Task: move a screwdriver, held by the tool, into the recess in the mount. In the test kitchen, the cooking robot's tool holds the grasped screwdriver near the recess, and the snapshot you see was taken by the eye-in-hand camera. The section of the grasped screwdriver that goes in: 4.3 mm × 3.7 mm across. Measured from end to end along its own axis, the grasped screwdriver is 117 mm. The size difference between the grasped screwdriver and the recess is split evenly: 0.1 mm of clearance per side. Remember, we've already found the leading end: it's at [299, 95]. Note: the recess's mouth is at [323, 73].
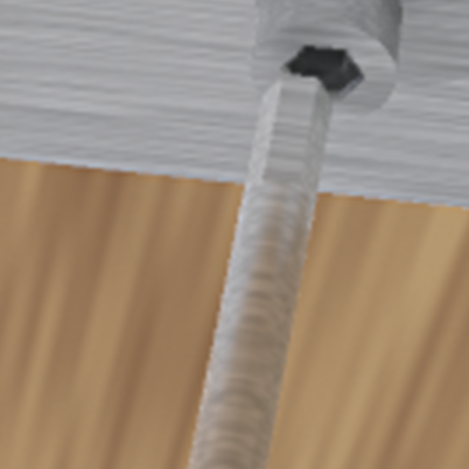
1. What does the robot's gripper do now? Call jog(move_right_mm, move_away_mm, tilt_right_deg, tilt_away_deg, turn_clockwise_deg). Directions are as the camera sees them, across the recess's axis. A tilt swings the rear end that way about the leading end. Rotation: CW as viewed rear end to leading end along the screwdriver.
jog(1.3, -0.4, 3, 4, 0)
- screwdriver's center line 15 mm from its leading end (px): [266, 266]
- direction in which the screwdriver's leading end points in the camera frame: [0.21, -0.71, 0.67]
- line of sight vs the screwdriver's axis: 43°
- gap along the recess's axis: 1.7 mm
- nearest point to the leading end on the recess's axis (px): [320, 93]
